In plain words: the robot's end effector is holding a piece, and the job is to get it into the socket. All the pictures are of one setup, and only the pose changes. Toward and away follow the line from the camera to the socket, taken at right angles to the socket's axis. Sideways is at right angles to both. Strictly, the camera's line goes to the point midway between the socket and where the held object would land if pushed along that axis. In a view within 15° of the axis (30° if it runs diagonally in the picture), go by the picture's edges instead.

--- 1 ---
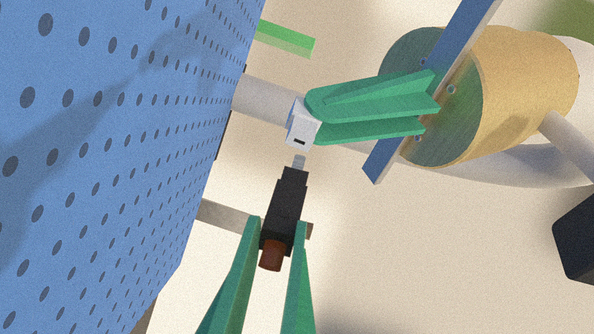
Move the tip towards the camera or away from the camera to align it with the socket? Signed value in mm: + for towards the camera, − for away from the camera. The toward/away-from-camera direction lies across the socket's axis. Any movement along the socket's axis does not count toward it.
-1.4
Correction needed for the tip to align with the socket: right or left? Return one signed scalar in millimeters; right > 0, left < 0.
-1.8
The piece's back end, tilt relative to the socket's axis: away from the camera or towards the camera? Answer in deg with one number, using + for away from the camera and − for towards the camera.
-2

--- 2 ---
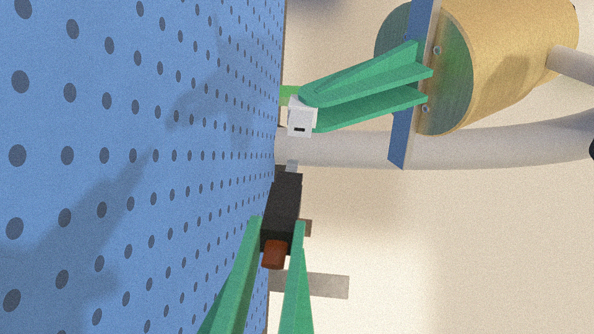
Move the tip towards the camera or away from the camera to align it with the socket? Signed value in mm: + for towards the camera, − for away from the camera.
0.0
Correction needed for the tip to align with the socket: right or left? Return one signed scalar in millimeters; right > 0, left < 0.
0.0
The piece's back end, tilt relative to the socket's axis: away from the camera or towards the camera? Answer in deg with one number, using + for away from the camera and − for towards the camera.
0
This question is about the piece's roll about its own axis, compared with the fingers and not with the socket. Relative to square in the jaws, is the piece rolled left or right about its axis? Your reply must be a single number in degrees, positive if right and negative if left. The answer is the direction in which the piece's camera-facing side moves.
0

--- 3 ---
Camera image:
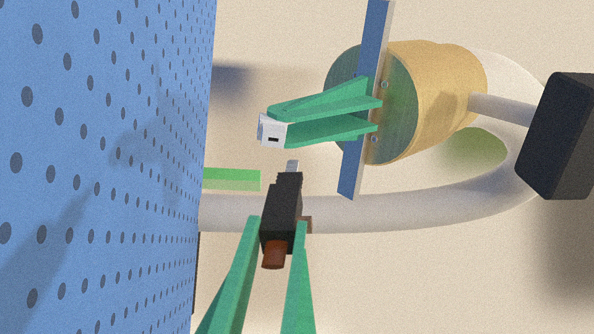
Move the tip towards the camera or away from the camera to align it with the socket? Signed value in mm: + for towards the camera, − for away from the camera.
-0.3
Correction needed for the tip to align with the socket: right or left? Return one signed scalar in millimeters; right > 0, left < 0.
-7.0
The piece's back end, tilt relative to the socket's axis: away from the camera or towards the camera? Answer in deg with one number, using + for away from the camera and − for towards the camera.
10
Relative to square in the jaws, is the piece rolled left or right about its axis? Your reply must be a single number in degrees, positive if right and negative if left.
-9

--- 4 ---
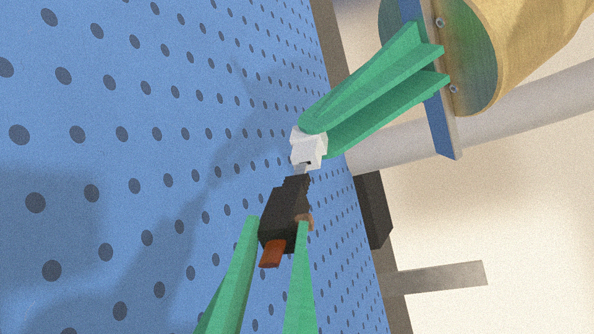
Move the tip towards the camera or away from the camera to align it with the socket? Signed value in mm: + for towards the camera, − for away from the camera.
-1.8
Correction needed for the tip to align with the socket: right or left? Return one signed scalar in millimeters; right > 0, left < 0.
0.8
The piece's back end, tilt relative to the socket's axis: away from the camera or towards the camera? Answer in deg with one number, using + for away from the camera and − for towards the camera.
-2
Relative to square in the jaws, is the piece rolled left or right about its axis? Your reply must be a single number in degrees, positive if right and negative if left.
-22

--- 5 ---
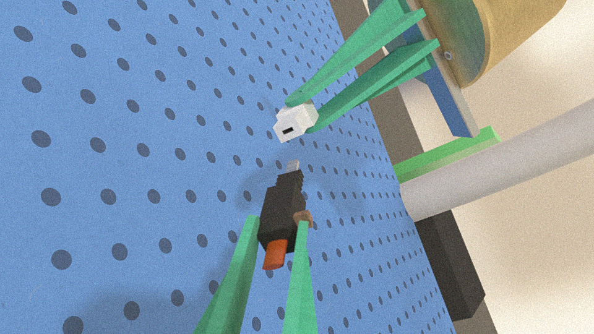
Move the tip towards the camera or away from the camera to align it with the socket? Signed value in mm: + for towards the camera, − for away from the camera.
6.0
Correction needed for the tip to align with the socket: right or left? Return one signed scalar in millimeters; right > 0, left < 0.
-8.1
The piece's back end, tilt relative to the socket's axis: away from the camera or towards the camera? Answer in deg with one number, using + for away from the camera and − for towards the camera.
4
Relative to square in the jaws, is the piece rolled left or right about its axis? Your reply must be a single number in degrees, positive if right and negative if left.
-25

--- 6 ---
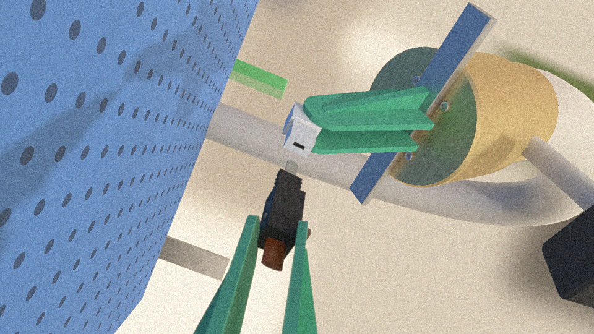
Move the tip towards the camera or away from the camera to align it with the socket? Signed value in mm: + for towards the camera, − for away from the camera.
5.1
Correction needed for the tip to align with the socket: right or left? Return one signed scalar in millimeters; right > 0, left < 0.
1.3
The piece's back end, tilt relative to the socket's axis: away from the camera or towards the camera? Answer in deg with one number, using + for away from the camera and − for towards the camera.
-1
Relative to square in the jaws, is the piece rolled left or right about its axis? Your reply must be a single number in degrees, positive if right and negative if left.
23
